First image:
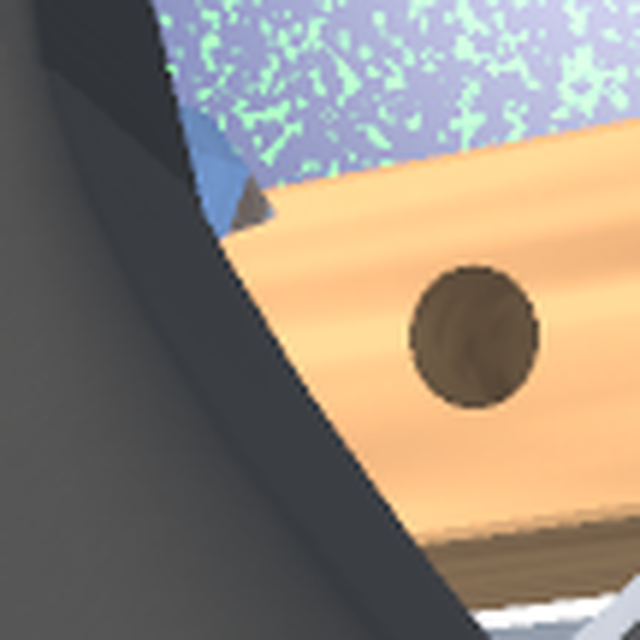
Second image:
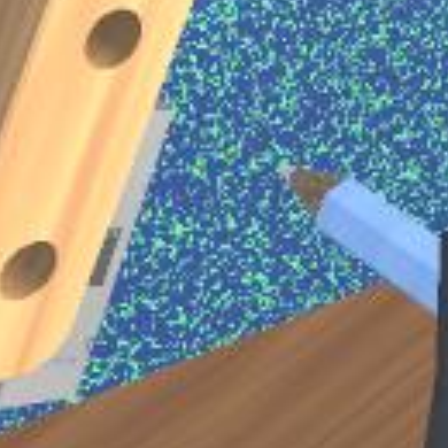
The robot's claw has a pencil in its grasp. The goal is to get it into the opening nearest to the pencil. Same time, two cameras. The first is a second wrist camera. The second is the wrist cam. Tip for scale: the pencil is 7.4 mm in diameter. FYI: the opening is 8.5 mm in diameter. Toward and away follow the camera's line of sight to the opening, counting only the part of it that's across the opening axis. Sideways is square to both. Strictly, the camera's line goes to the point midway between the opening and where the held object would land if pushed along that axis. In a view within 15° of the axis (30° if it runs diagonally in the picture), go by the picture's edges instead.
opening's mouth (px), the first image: (473,336)
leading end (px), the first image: (269,213)
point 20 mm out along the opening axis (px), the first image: (336,291)
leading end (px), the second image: (282,165)
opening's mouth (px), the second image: (113,39)
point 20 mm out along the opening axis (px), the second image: (210,107)
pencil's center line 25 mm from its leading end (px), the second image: (434,274)
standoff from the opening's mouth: 32 mm
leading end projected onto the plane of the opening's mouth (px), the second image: (122,52)
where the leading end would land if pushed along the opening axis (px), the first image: (495,294)
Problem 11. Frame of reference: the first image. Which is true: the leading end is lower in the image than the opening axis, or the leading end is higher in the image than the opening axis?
higher
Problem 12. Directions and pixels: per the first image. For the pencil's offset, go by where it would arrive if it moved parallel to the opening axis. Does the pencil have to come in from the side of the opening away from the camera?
No
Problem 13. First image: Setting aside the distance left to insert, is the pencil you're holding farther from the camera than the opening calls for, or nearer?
Nearer
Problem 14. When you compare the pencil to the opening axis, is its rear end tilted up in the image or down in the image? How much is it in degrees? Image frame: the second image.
0 degrees
